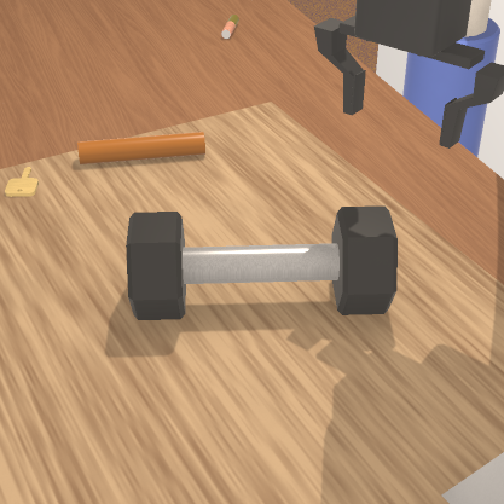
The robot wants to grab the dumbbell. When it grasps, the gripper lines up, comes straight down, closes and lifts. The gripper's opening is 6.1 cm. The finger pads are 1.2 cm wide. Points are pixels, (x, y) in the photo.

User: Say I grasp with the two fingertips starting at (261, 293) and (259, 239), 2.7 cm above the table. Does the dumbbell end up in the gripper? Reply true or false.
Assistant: true
